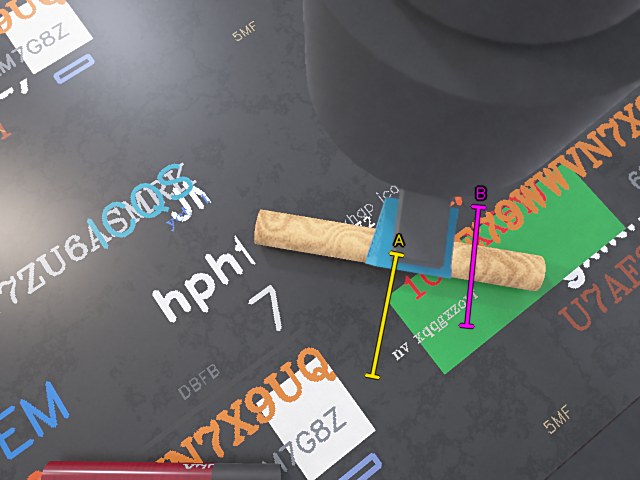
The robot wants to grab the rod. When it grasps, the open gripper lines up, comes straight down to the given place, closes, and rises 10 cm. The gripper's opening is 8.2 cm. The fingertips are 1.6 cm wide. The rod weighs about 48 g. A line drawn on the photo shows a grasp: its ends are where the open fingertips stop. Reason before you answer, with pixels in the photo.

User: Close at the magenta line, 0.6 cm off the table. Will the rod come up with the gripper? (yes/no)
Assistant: Open fingertips: [466, 325] and [478, 207]
Way in: clear.
The fingers overlap it by 1.8 cm from their tips.
Width at the pads: 2.3 cm
Once gripped, the pads press on it head-on.
Weight: about 48 g
Center of mass: [396, 249], 5.3 cm horizontally from the middle of where it's gripped
The pads can hold that.
Answer: yes
